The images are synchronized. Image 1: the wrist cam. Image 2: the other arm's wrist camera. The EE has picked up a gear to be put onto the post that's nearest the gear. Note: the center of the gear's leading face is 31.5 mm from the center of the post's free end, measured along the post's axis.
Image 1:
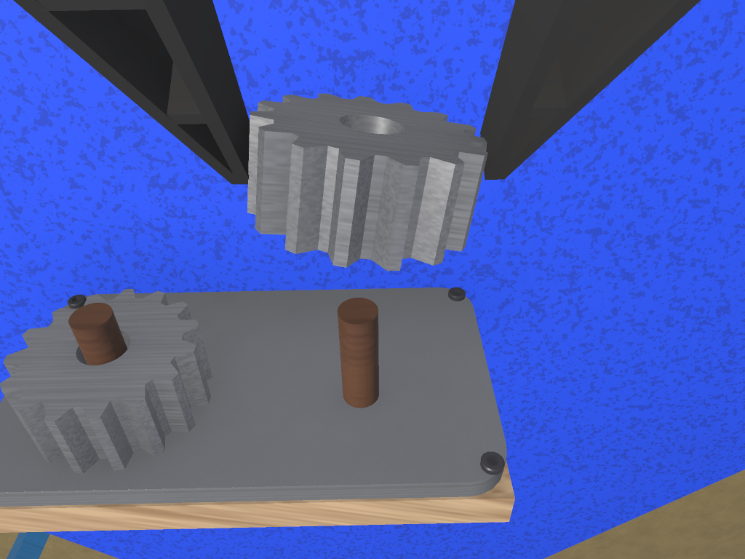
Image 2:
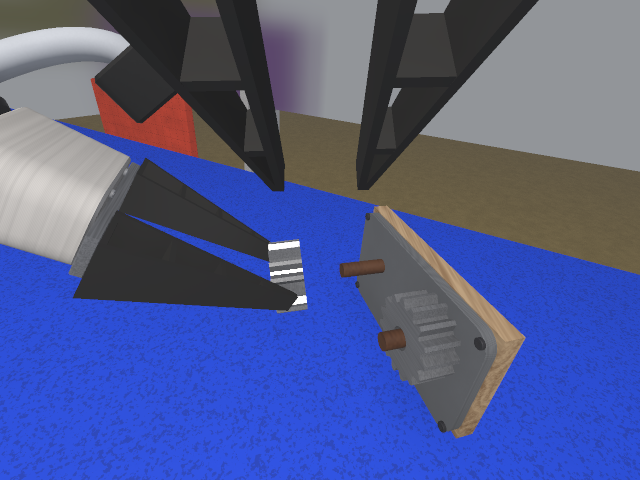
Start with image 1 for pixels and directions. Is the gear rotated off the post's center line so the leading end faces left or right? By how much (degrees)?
left, 9 degrees

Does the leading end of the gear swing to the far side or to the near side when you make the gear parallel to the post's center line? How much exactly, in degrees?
far side, 7 degrees

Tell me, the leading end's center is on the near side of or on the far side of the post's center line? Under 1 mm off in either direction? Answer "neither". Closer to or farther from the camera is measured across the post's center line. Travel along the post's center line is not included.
neither

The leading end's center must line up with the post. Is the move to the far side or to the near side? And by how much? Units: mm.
0 mm

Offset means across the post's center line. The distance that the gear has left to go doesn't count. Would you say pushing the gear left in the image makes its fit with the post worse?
No

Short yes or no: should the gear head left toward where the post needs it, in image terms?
Yes
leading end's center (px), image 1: (359, 215)
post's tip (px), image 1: (357, 310)
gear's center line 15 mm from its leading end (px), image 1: (367, 158)
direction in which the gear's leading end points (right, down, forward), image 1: [-0.13, 0.86, 0.49]
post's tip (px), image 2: (341, 270)
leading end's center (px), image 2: (303, 273)
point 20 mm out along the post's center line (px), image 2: (317, 273)
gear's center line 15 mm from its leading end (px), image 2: (284, 276)
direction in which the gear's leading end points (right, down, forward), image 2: [0.99, -0.13, 0.08]
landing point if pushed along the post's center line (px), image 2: (341, 269)
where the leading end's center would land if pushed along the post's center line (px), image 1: (362, 310)

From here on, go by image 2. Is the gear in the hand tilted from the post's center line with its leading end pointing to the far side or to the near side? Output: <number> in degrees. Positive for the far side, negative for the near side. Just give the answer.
-11

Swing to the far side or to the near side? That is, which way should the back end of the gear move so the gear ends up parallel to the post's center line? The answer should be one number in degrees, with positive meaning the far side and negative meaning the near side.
-11
